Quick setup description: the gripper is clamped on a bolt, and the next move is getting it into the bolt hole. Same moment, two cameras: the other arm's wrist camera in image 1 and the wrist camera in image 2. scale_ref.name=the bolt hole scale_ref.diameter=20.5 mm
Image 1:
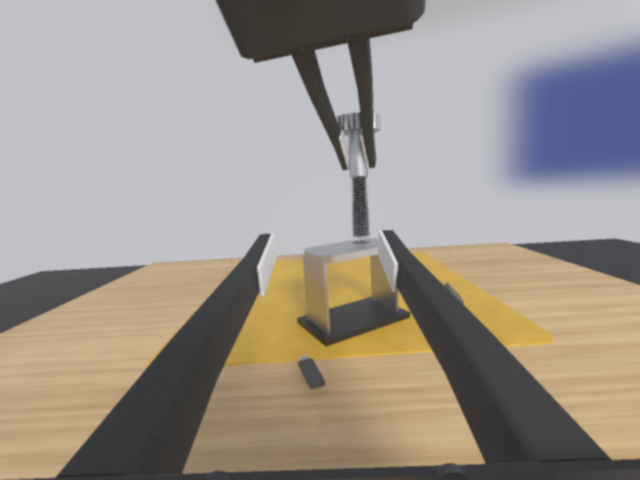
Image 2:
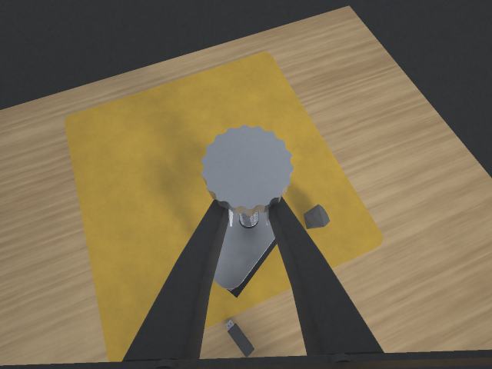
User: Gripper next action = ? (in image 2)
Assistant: It's lined up and straight, so push it straight in.
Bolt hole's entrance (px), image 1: (361, 242)
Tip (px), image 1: (361, 236)
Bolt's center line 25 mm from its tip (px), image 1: (360, 213)
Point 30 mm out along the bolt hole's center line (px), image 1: (360, 214)
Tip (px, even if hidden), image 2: (248, 217)
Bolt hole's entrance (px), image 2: (248, 218)
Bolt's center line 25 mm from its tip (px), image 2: (248, 211)
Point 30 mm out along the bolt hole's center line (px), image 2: (248, 211)
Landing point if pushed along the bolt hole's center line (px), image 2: (248, 218)
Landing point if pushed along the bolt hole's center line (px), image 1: (361, 242)
